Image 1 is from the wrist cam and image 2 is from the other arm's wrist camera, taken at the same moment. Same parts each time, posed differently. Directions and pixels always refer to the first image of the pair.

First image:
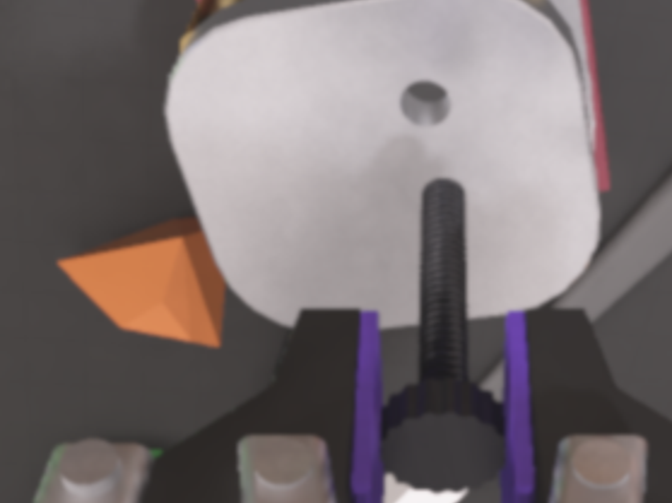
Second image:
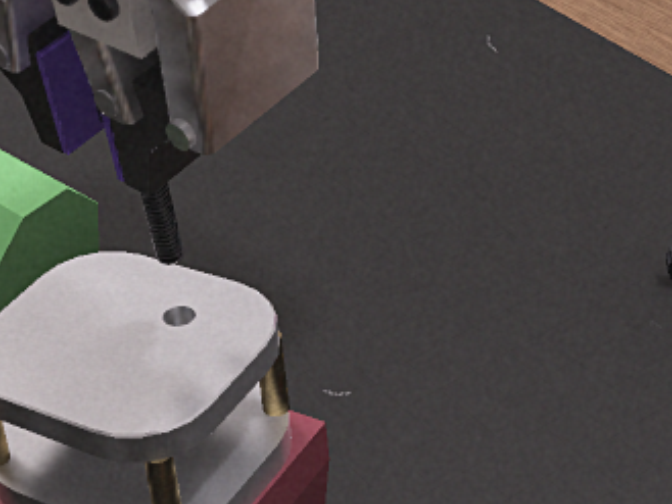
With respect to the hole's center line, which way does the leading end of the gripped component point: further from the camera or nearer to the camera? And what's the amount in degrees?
Nearer, 7°
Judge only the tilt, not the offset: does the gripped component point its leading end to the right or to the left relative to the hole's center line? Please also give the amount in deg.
Left, 4°
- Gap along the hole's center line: 15.6 mm

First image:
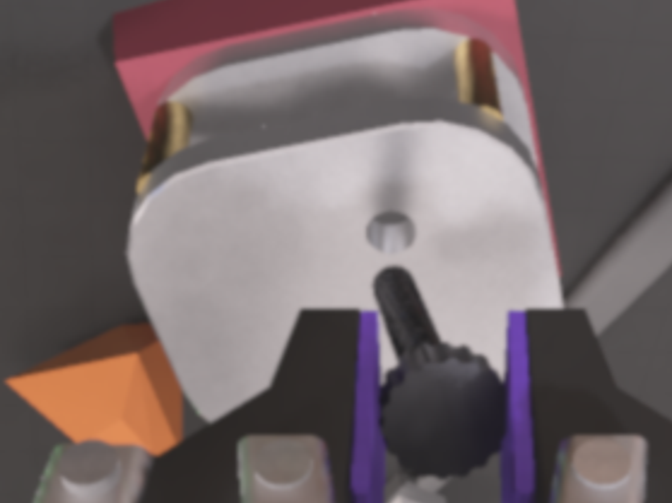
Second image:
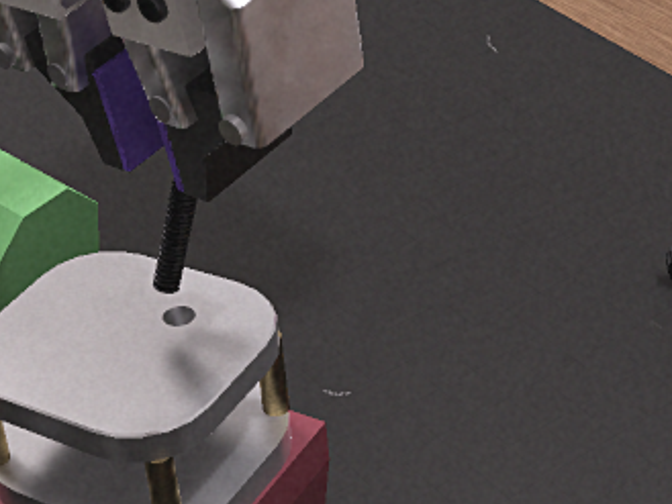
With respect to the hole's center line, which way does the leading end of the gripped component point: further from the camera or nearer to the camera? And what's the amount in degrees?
Further, 17°
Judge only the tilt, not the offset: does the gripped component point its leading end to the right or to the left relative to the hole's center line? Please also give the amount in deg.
Left, 7°
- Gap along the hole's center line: 7.5 mm
